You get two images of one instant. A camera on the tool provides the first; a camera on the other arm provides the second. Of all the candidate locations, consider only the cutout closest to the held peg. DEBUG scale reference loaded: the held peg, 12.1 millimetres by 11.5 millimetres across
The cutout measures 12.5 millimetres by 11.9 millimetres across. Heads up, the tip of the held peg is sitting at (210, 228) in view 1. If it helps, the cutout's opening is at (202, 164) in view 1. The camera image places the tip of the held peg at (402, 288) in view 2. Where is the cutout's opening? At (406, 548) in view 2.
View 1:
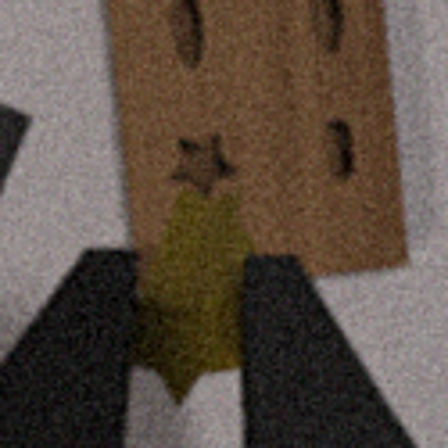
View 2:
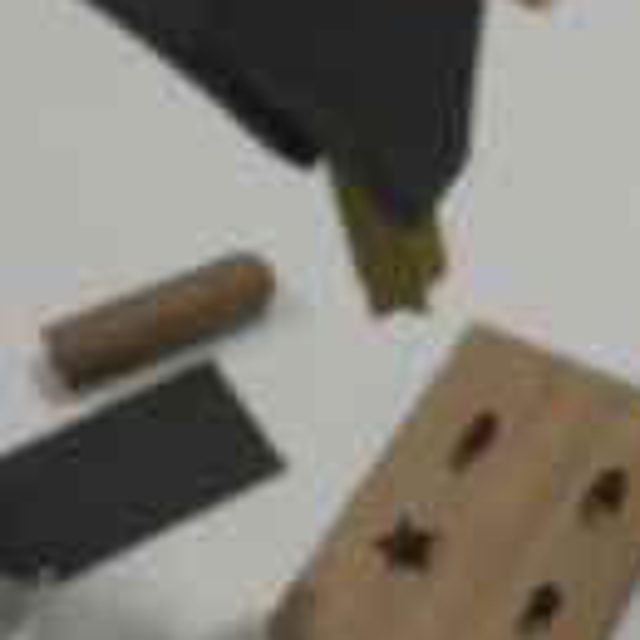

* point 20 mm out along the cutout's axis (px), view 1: (202, 178)
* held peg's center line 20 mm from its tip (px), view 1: (196, 280)
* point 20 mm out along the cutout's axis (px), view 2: (404, 477)
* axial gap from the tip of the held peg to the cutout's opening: 64 mm
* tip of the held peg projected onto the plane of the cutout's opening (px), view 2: (408, 554)
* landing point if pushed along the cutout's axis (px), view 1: (207, 169)
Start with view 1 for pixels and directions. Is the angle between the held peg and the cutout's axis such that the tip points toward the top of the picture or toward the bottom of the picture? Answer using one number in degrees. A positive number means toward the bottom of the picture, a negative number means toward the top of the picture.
-7
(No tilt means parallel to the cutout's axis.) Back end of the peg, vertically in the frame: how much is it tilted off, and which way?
7°, down
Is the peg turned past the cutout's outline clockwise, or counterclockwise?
clockwise
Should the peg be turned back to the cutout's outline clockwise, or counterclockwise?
counterclockwise
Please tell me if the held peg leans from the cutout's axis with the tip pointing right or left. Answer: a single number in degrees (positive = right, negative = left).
5
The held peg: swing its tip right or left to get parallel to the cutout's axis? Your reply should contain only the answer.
left
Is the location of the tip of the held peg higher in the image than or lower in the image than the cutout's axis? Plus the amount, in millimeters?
1 mm lower
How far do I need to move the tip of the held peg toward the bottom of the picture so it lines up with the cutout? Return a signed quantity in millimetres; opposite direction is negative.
-1
